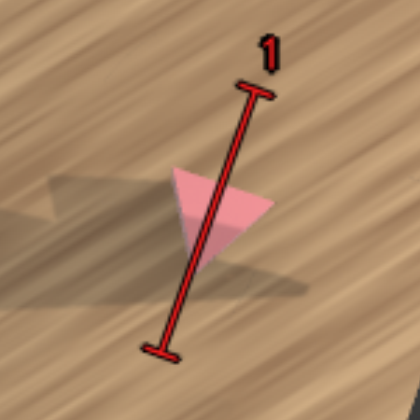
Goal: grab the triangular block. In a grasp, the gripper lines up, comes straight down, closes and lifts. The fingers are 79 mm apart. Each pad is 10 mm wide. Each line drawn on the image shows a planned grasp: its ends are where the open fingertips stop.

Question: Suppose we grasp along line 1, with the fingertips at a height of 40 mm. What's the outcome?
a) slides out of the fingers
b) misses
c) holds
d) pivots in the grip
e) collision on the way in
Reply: b
